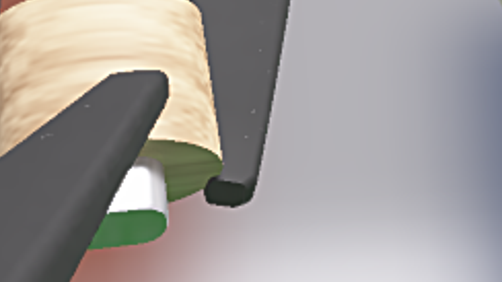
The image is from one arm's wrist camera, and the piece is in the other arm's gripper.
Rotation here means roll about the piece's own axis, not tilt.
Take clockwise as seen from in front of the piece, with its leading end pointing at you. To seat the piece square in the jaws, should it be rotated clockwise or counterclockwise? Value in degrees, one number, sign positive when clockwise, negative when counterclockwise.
13.5

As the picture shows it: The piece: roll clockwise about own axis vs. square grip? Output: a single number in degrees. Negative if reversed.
-13.5

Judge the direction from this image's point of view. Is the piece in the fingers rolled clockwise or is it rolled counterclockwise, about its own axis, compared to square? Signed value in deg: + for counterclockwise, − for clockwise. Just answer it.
13.5
